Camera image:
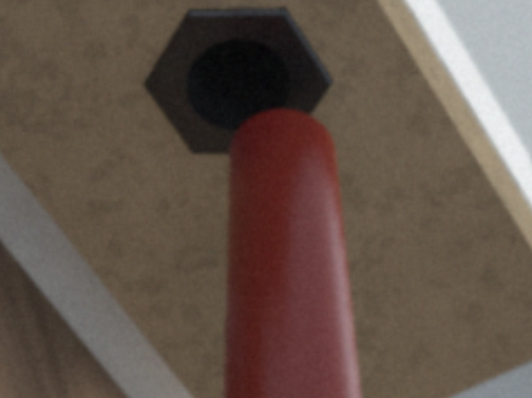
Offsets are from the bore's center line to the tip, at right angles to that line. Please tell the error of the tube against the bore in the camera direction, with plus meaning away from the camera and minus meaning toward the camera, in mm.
+4.6 mm
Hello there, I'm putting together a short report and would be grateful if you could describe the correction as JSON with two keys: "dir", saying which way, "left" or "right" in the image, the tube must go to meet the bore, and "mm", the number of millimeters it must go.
{"dir": "left", "mm": 4.9}
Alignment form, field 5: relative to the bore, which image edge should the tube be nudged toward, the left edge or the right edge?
Left edge
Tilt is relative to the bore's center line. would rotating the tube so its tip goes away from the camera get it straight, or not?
no
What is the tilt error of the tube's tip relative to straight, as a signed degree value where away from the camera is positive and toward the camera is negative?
+2°
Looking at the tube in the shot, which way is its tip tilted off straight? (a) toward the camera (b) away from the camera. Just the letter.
b
